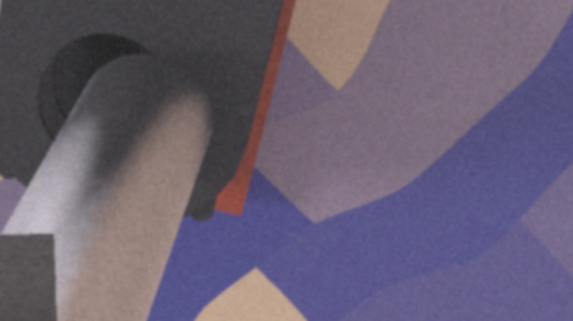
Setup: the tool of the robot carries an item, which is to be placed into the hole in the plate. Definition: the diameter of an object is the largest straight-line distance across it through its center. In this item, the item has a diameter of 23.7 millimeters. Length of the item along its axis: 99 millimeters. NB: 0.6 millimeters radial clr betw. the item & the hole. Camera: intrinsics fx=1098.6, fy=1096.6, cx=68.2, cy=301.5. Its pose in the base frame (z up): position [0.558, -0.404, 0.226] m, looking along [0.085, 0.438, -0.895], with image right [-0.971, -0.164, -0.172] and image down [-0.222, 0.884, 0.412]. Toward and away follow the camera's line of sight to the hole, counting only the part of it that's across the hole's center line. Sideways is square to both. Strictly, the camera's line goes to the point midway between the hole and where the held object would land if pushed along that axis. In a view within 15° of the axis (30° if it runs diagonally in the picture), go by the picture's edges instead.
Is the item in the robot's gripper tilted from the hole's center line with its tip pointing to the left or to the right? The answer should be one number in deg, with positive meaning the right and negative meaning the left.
0

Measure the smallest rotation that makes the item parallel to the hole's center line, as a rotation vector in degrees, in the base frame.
[13, -4, 0]

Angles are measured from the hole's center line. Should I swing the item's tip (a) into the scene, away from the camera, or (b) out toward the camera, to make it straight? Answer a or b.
a

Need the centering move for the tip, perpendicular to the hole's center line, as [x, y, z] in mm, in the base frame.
[8.5, 1.2, 0.0]

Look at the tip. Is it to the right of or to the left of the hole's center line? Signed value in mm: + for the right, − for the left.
8

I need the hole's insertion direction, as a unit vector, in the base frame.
[0.00, 0.00, -1.00]

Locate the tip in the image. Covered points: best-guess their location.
(148, 111)

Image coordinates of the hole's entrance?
(104, 102)

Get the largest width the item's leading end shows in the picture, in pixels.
110

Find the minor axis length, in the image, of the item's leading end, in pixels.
97

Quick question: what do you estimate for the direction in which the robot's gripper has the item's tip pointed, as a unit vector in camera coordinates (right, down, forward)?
[0.26, -0.59, 0.76]

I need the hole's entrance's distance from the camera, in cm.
20.3 cm

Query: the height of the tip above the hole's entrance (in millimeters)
4

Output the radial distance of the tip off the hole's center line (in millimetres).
9
